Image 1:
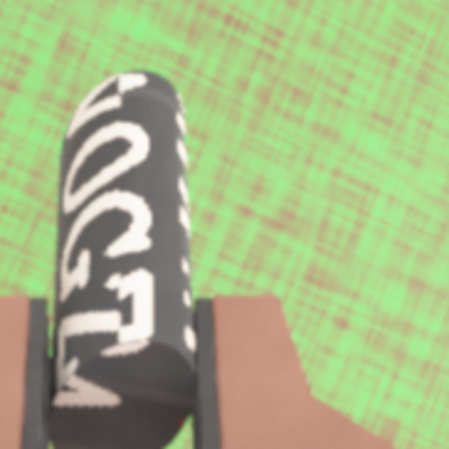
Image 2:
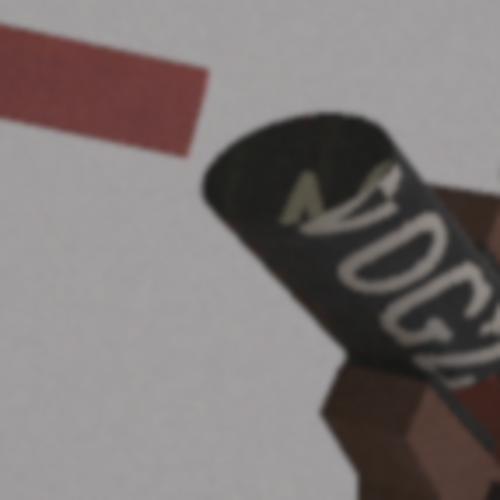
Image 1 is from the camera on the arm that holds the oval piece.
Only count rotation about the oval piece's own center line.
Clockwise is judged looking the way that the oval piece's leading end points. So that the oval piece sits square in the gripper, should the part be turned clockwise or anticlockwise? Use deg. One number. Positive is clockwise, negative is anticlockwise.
-18
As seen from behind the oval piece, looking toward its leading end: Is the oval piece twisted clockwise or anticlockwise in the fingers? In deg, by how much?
Clockwise, 18 degrees
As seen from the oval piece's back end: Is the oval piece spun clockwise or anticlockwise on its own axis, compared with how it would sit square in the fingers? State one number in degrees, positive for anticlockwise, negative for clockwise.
-18
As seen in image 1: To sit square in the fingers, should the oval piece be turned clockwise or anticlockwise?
Anticlockwise
